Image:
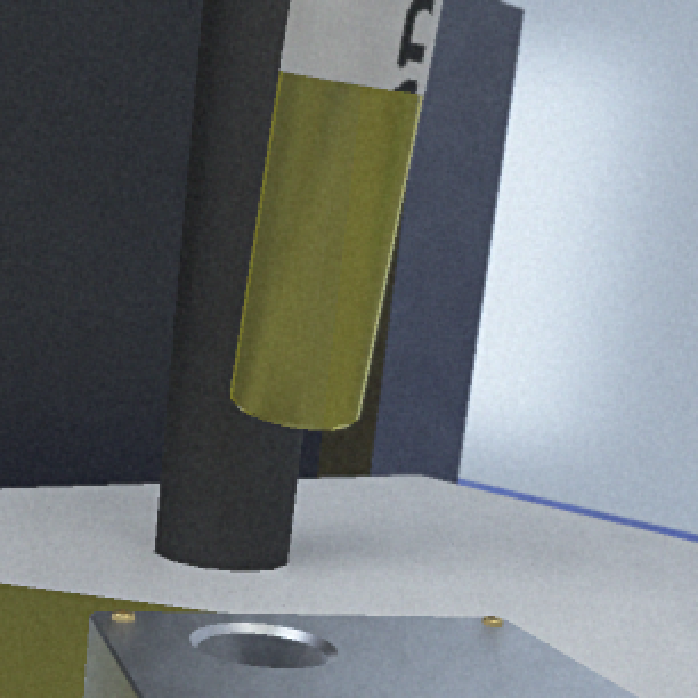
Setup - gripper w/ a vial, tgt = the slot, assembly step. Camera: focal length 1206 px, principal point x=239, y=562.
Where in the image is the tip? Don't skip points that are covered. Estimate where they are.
x=293, y=410
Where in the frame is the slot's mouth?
x=263, y=644
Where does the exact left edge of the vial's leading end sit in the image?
x=235, y=400
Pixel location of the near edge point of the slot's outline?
x=261, y=664
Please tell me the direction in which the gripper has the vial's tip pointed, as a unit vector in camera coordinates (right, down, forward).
[-0.15, 0.91, 0.39]
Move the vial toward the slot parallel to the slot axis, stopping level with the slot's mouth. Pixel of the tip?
x=268, y=644
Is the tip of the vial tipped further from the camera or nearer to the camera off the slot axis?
Further
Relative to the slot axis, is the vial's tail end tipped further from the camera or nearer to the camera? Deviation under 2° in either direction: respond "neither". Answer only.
Nearer
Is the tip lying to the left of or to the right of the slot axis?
Right
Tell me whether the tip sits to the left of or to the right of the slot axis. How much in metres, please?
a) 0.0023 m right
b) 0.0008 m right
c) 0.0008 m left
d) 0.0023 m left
b
